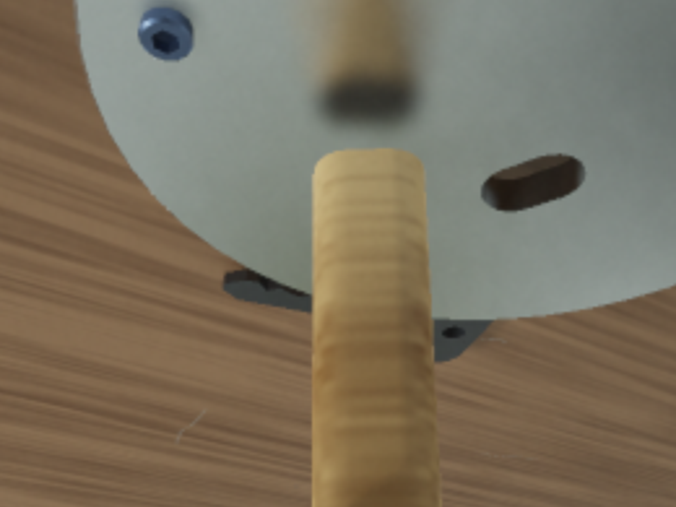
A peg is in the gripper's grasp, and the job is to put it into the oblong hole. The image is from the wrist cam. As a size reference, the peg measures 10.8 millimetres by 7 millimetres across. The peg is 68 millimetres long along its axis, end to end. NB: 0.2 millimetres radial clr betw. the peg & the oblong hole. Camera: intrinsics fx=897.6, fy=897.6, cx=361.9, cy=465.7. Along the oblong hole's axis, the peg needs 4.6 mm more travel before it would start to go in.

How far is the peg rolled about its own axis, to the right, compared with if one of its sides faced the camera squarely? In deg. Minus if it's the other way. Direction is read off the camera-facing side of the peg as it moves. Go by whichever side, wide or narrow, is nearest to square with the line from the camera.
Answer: 0

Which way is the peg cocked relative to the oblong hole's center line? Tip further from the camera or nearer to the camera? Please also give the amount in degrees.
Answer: 0°

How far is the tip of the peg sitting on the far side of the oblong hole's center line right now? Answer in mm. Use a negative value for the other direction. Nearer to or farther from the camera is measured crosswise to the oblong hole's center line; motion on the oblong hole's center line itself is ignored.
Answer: -9.3

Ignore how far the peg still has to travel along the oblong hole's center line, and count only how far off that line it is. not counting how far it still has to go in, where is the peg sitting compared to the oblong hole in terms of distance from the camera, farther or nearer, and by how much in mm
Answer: nearer, 9.3 mm

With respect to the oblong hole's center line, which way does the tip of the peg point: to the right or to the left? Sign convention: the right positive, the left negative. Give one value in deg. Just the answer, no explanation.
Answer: -1

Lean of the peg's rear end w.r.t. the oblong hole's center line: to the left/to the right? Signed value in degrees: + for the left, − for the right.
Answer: -1

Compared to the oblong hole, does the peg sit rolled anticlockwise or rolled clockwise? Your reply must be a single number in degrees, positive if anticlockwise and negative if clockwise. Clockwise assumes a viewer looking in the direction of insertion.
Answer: -28
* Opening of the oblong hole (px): x=532, y=184
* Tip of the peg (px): x=369, y=174
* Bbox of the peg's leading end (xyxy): [314, 148, 424, 198]
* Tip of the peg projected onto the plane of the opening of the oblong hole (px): x=368, y=137
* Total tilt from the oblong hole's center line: 1°
